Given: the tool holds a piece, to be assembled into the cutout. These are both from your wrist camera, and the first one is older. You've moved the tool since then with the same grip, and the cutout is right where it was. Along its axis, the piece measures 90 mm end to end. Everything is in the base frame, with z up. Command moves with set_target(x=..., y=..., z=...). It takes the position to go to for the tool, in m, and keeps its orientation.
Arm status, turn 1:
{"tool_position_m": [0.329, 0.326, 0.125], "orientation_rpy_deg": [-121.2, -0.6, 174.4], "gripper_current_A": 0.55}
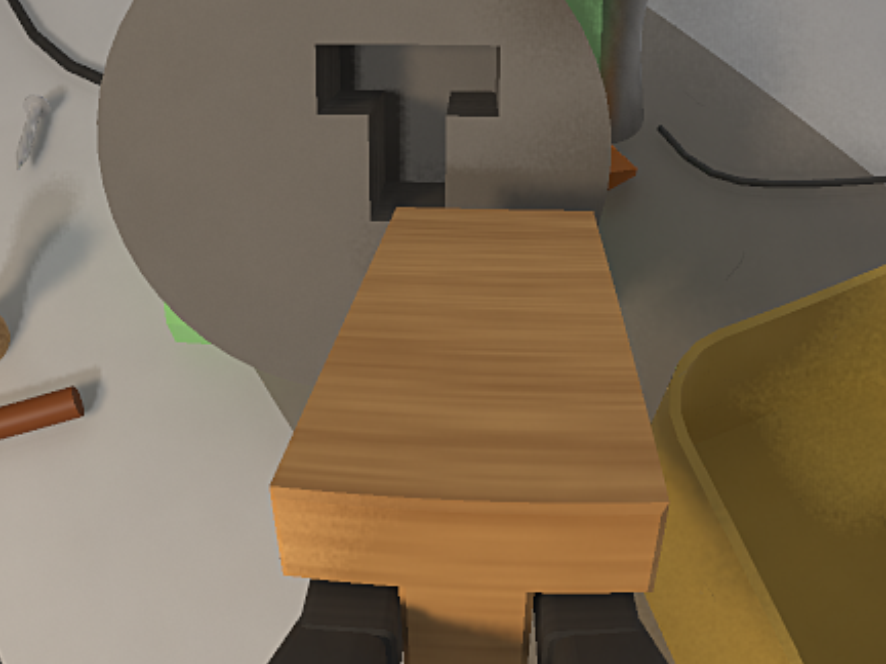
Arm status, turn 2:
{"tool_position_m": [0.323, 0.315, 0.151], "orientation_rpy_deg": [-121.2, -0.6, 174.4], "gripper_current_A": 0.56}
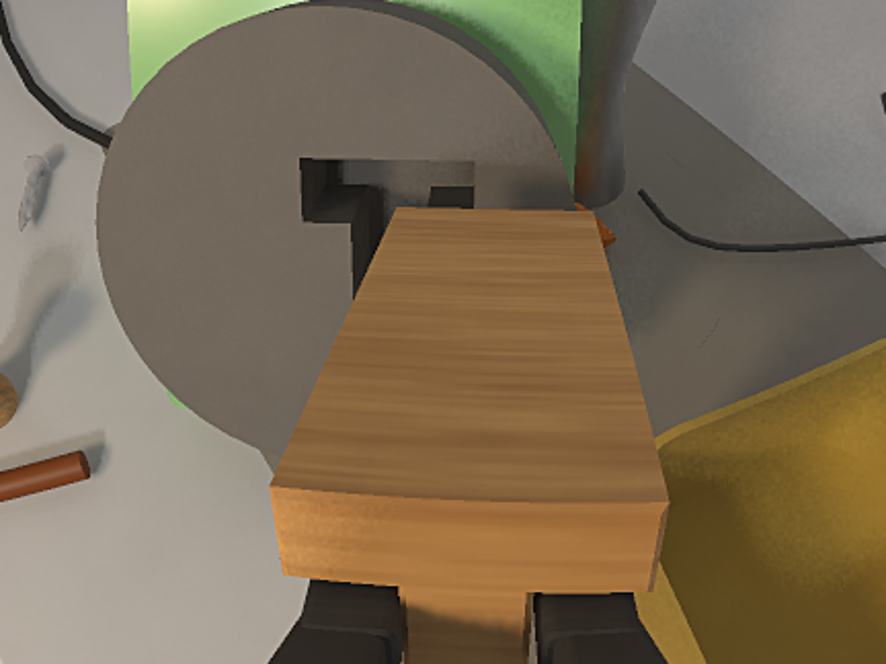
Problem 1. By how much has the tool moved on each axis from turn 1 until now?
[-0.006, -0.011, 0.026]
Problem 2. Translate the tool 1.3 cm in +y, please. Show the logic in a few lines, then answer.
Now at [0.323, 0.315, 0.151]
Move by [0.000, 0.013, 0.000]
x: 0.323 + 0.000 = 0.323
y: 0.315 + 0.013 = 0.328
z: 0.151 + 0.000 = 0.151
Answer: set_target(x=0.323, y=0.328, z=0.151)
